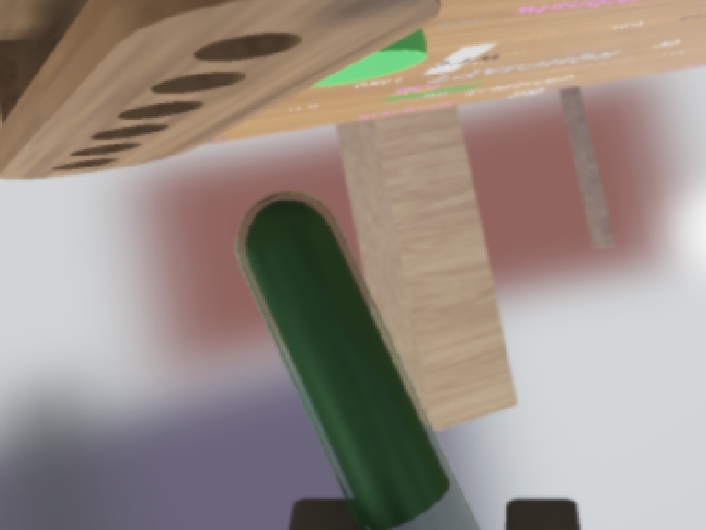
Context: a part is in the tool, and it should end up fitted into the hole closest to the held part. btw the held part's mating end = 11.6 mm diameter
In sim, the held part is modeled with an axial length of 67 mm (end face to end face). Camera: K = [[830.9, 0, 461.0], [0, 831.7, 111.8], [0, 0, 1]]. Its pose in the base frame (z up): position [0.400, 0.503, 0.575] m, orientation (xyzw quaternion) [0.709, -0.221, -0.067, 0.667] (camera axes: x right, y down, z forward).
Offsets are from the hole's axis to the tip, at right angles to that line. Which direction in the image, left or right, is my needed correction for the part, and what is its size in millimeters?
Right, 0.8 mm
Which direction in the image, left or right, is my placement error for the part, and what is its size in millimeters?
Left, 0.8 mm
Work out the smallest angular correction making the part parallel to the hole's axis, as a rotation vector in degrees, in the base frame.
[-6, -13, 0]
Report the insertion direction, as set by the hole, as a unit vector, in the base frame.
[0.00, 0.00, -1.00]
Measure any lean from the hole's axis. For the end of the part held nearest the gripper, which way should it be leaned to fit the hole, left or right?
left
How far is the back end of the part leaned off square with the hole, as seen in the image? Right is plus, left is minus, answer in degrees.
14°
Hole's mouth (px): (248, 47)
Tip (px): (268, 197)
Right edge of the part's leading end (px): (277, 193)
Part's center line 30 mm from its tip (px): (381, 444)
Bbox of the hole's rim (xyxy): [193, 32, 302, 61]
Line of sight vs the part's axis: 85°
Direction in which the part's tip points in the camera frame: [-0.44, -0.90, 0.09]
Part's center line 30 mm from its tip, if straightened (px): (316, 467)
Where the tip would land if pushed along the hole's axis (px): (241, 45)
